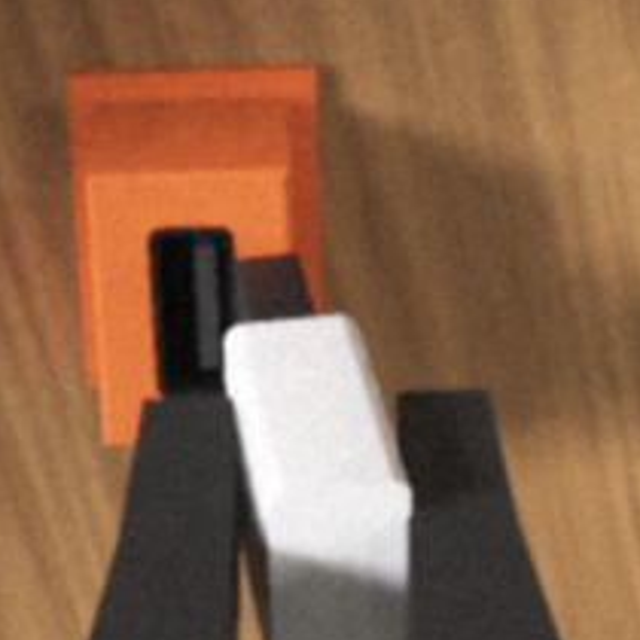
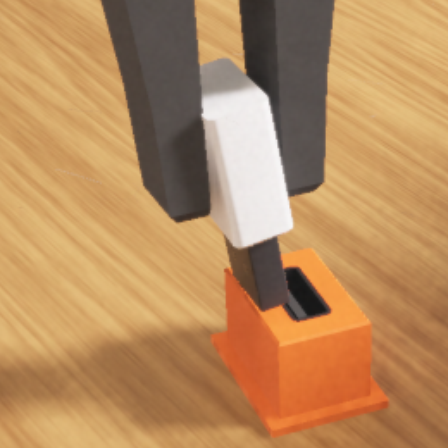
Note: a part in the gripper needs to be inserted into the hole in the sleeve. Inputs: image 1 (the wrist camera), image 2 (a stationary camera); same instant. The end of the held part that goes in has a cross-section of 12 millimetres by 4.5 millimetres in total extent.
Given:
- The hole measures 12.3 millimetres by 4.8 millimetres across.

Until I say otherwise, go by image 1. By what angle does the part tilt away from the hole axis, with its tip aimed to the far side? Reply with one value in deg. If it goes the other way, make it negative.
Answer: -3
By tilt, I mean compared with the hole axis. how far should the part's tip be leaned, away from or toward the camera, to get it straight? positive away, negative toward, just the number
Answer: +3°
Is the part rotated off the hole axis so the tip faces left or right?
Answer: Left
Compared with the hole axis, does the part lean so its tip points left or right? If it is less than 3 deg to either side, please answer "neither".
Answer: Left
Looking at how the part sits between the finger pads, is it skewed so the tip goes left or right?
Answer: Left
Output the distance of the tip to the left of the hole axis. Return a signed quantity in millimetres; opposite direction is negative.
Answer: -5.2
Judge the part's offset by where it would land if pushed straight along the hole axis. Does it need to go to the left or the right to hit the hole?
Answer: left
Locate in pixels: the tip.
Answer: x=268, y=328
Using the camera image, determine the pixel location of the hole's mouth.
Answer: x=194, y=313
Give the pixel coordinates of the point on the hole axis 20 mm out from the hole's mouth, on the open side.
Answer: x=187, y=456
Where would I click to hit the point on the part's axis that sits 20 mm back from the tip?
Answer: x=311, y=488
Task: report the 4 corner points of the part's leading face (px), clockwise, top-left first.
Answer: x=232, y=256, x=297, y=250, x=301, y=397, x=239, y=403
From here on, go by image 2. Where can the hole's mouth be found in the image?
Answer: x=295, y=293
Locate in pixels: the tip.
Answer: x=261, y=288
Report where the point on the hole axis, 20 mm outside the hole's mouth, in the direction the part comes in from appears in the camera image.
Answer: x=293, y=170
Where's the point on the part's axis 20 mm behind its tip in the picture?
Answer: x=234, y=166
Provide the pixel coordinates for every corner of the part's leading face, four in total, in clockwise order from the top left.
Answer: x=232, y=275, x=260, y=264, x=291, y=302, x=261, y=313
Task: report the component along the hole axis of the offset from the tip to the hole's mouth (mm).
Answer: 2.1 mm
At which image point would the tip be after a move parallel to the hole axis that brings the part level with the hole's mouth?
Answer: x=261, y=300
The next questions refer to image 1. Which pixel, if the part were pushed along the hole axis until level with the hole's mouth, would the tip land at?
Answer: x=268, y=314
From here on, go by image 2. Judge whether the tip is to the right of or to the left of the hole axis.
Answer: Left
